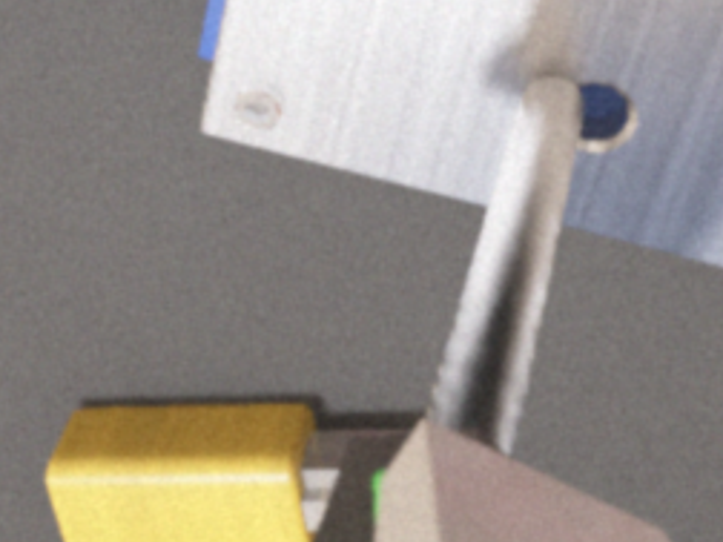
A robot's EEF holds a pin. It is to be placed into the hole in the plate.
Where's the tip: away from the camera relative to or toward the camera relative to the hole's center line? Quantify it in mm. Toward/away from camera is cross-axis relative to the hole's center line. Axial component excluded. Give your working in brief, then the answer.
Tip at (554, 100), hole at (595, 117)
Gap along the axis ≈ 0.4 mm
Pushed straight in, it lands at (554, 98)
Its miss has a component of 17.9 px toward the camera
Scale that way ≈ 8.66 px/mm
Offset = 17.9 / 8.66 = 2.1 mm
So: Toward, 2.1 mm
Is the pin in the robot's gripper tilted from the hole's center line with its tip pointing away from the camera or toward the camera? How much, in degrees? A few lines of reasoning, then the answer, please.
If it were straight, the pin would be seen about 33° from end-on
It's seen about 29° from end-on
Its rear end leans 33 - 29 = 4° toward the camera, so its tip points away from the camera
So: Away, 4°
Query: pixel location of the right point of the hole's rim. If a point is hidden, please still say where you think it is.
(630, 117)
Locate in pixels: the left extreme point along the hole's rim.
(560, 116)
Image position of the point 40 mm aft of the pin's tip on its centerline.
(483, 379)
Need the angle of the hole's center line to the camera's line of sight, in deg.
33°
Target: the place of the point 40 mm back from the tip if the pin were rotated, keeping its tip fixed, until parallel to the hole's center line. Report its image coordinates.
(544, 415)
